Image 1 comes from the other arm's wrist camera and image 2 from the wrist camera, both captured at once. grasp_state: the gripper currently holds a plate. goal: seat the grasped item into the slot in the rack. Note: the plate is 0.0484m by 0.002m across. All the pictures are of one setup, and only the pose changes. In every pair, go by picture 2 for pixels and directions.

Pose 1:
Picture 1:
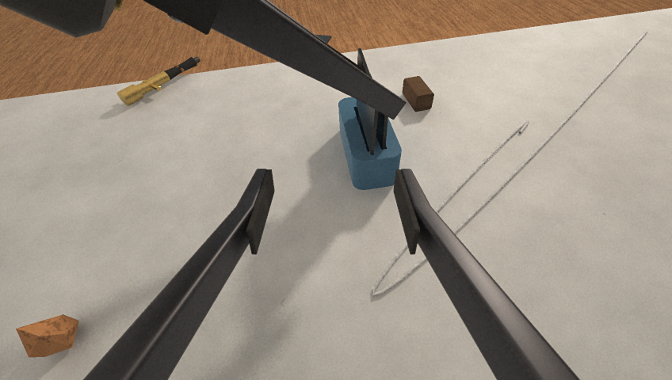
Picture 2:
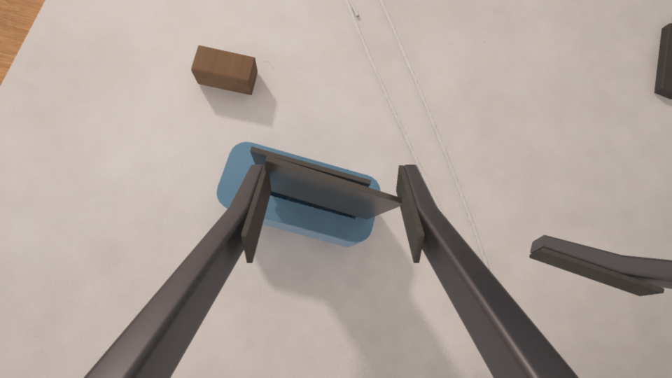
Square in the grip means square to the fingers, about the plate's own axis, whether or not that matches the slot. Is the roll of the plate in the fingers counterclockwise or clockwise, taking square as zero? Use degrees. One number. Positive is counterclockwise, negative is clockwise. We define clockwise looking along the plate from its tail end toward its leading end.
-14.8
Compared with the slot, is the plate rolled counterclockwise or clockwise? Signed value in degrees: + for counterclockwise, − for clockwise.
+0.1
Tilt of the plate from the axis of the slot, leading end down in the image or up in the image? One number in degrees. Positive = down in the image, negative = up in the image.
-1.4
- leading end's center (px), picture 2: (316, 202)
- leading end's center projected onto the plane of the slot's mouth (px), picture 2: (316, 203)

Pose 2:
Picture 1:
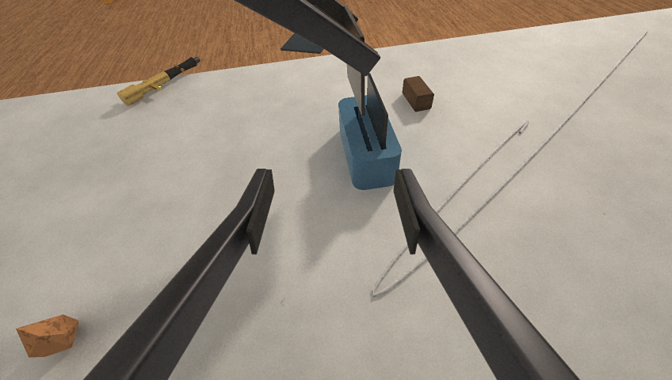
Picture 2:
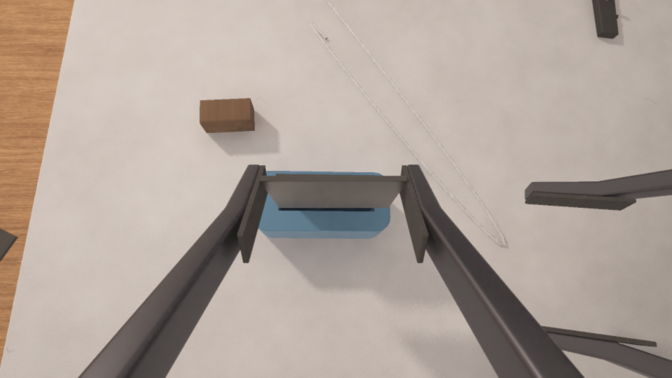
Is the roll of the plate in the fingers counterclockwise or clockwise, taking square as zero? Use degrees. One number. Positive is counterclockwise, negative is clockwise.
0.0
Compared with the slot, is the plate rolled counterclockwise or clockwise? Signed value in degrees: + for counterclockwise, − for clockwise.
0.0
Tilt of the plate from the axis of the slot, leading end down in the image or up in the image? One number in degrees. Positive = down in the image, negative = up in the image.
-0.9
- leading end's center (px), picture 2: (334, 205)
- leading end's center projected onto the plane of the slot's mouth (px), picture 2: (331, 217)
